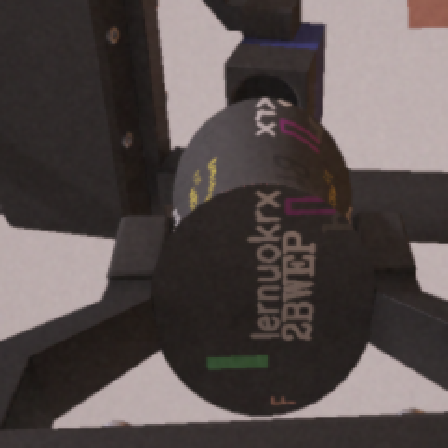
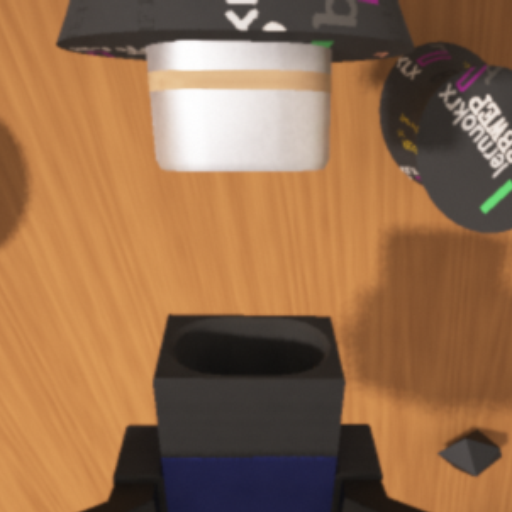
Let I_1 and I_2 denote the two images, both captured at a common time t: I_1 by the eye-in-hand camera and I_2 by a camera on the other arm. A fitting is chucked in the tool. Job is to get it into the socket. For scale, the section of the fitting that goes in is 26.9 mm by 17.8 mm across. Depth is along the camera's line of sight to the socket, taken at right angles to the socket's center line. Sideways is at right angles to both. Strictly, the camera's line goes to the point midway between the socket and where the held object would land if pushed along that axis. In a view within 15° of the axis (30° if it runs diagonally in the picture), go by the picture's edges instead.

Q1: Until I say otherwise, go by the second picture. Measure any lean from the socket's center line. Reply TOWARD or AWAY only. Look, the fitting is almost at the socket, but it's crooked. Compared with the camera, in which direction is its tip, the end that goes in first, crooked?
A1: TOWARD

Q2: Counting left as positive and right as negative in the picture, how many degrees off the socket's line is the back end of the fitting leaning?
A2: 1.8°

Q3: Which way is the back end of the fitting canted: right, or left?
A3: It's canted left.

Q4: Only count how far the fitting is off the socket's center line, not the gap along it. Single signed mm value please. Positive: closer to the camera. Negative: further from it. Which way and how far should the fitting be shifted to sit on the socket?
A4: 5.3

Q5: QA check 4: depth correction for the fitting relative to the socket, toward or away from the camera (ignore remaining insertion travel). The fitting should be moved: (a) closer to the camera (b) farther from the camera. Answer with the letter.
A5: a

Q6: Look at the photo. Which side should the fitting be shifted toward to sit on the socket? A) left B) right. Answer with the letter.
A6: B

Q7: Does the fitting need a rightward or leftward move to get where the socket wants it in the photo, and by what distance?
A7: Rightward, 1.0 mm
